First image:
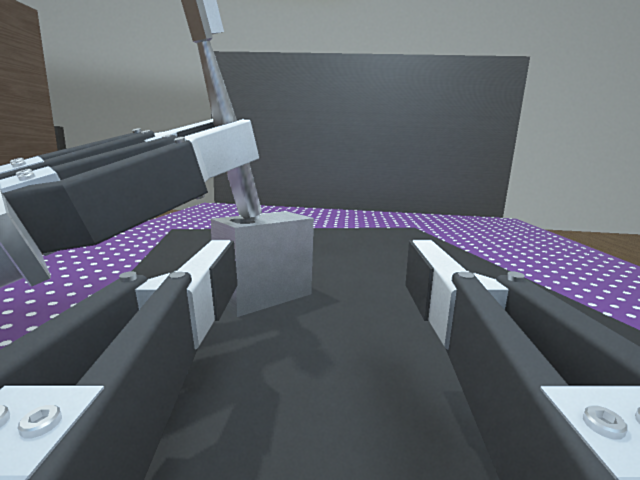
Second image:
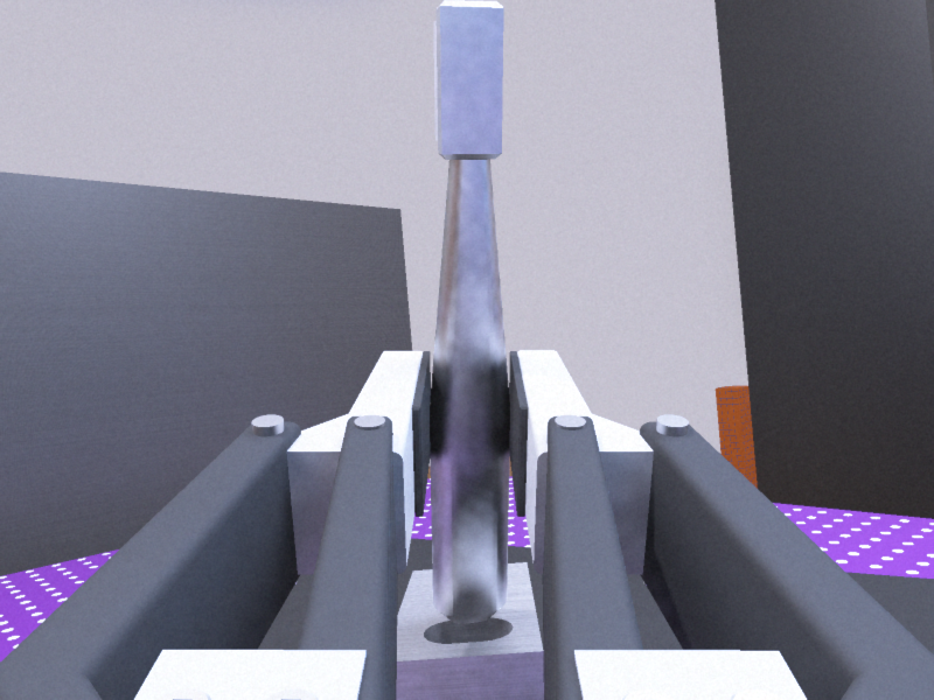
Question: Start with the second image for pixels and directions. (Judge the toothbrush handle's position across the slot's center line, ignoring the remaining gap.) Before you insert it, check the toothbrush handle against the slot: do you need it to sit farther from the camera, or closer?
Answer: Closer

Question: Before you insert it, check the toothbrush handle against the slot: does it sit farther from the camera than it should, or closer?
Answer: Farther

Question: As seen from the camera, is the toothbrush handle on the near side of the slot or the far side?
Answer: far

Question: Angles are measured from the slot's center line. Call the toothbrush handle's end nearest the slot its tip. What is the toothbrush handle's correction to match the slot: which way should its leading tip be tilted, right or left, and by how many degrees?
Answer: Right, 3.9 degrees

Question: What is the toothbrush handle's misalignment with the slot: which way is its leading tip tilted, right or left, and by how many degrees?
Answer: Left, 3.9 degrees

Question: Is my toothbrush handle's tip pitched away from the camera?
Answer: Yes.

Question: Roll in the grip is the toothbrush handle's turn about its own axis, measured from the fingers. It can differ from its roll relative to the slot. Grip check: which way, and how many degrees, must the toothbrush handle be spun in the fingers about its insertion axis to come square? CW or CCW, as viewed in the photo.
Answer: CW 12.1°

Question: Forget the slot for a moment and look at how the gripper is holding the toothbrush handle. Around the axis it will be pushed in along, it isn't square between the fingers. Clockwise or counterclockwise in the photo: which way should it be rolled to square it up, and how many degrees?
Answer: clockwise, 12.1 degrees

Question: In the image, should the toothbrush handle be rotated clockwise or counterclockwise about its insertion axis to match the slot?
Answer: clockwise

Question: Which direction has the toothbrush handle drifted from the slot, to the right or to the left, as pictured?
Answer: It has drifted to the right.

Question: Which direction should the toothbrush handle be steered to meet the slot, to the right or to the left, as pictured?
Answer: It should be steered to the left.

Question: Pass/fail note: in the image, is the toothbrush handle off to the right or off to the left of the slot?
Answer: Off to the right
